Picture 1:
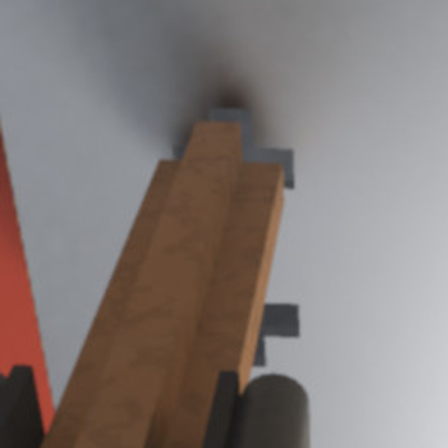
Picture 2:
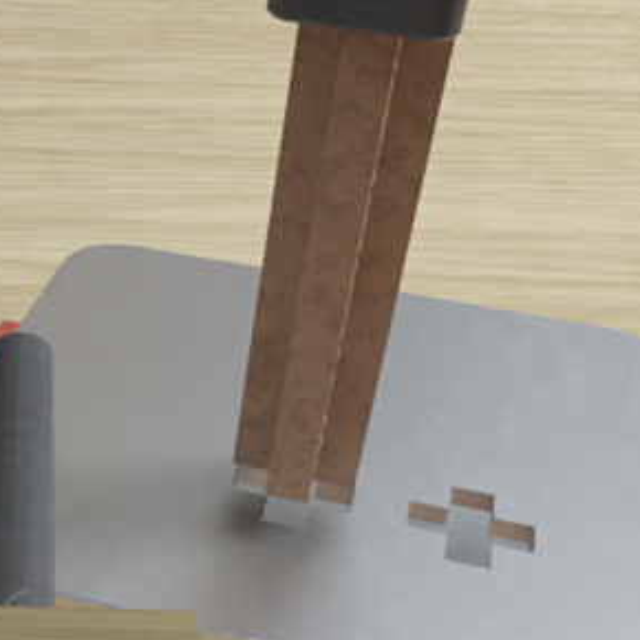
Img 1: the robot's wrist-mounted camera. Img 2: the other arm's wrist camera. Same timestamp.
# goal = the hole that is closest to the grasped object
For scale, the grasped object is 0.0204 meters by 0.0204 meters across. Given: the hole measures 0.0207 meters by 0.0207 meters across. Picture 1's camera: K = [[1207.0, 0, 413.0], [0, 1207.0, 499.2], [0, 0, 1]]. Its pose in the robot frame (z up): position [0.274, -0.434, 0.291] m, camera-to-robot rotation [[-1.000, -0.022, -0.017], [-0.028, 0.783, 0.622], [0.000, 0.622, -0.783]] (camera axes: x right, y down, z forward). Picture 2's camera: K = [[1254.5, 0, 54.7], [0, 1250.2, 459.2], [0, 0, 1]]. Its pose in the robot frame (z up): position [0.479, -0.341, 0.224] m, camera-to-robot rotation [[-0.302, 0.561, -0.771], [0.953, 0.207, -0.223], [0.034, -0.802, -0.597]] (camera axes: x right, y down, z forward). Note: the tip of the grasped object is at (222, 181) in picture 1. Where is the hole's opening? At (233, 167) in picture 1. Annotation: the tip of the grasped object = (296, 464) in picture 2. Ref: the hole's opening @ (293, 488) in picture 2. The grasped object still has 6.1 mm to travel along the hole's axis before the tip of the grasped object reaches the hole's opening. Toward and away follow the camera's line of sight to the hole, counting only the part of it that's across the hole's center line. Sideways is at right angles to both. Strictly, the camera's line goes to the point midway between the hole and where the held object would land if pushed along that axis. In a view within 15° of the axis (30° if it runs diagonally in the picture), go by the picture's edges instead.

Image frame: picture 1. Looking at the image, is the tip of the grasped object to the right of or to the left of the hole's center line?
left

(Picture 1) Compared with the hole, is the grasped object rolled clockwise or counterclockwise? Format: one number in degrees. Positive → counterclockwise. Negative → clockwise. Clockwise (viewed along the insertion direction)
-0.4
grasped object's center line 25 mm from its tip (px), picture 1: (202, 249)
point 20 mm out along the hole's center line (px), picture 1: (219, 218)
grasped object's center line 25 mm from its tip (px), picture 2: (319, 337)
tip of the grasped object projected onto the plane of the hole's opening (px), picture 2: (290, 492)
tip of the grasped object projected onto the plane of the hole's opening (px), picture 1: (226, 166)
